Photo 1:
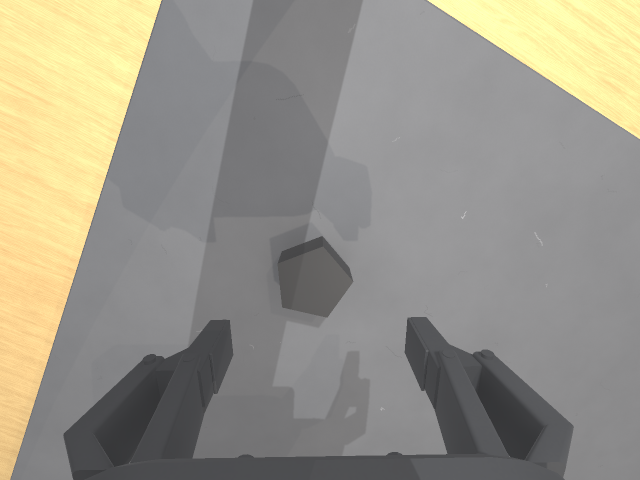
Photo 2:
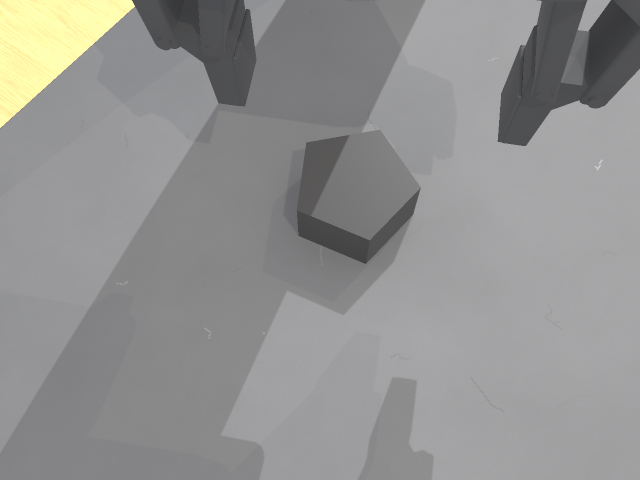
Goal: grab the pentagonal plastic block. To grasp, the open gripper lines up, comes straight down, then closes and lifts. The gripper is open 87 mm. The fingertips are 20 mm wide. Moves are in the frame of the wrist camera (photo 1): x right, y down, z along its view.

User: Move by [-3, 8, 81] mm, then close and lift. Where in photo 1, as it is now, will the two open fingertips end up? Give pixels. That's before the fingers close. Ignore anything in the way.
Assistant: [258, 313] and [371, 311]

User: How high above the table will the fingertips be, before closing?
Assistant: 12 mm

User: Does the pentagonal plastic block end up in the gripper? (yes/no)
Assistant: no
